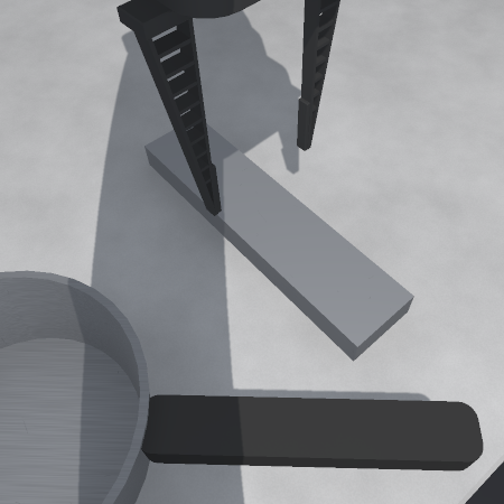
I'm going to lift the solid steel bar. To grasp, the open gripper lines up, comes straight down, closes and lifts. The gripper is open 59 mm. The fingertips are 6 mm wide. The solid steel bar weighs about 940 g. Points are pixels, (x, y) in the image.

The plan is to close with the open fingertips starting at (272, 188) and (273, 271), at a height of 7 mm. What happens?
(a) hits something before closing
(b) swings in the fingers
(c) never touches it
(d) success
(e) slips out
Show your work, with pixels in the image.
Way in: a finger hits the solid steel bar at (267, 175).
Answer: a
